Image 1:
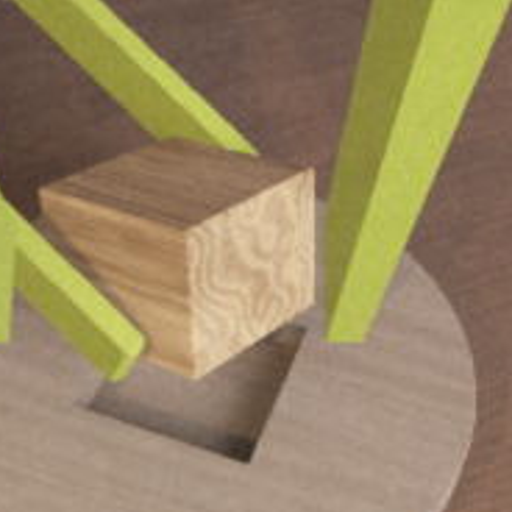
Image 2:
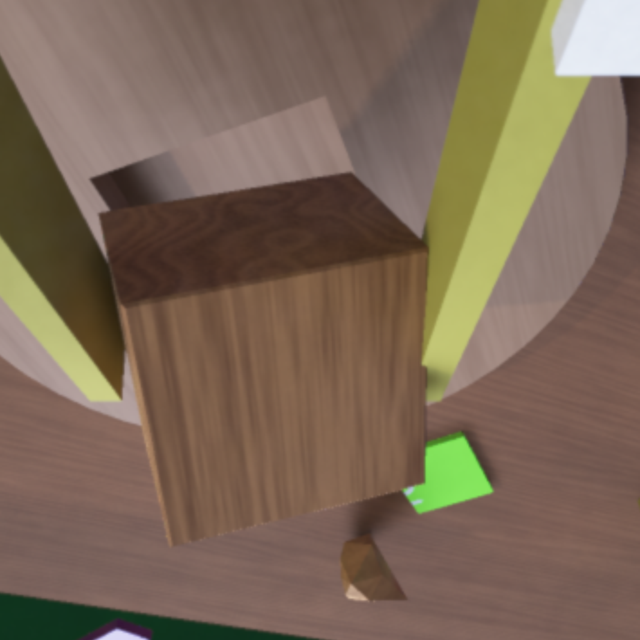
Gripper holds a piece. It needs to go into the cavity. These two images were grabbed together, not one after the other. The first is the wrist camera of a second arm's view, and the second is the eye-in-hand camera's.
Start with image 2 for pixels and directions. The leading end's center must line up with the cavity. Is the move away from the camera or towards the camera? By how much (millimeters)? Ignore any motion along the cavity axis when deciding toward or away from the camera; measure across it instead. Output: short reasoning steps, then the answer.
Image 2: leading end at (241, 304), cavity at (252, 231)
Image 1: leading end at (187, 314), cavity at (194, 364)
Let g be the gap along the axis, d the offset away from image 2's camera, and s the offset to the right in image 2
s ≈ -2.5 mm
In image 2 it looks 13.0 mm out along the axis: 0.64 g + 0.77 d + 0.01 s = 13.0
In image 1 it looks 11.8 mm out along the axis: 0.62 g - 0.53 d + 0.58 s = 11.8
Solving: g = 20.9 mm, d = -0.5 mm
Answer: Away, 0.5 mm

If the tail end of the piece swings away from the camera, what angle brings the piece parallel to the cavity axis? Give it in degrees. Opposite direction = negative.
17

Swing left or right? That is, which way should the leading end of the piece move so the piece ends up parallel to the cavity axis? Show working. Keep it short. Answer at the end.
Leading end at (241, 304)
30 mm back along its center line: (285, 391)
If it were straight, that would be at (244, 437)
The difference has a component of 41.3 px right
At about 6.45 px/mm, that's 41.3 / 6.45 = 6.4 mm
Its tail end leans asin(6.4 / 30) = 12° that way, so its leading end points left
Answer: Right

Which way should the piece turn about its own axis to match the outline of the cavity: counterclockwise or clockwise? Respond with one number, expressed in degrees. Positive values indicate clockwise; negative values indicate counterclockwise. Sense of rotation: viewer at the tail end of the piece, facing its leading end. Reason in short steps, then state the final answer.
Across its leading end, its midline runs from (124, 327) to (352, 283)
Matched to the cavity, that would run from (137, 358) to (345, 250)
So it's rolled about 19° clockwise
Answer: -19
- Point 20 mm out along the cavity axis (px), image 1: (195, 312)
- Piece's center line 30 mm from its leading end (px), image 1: (179, 196)
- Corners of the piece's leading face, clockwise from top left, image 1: (60, 325), (180, 262), (311, 305), (195, 380)
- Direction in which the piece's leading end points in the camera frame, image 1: [0.04, 0.88, 0.46]
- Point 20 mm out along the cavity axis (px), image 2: (255, 302)
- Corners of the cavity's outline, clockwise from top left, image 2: (88, 178), (325, 95), (394, 277), (195, 337)
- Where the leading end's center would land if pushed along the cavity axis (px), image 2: (239, 230)
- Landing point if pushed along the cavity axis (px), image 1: (186, 369)
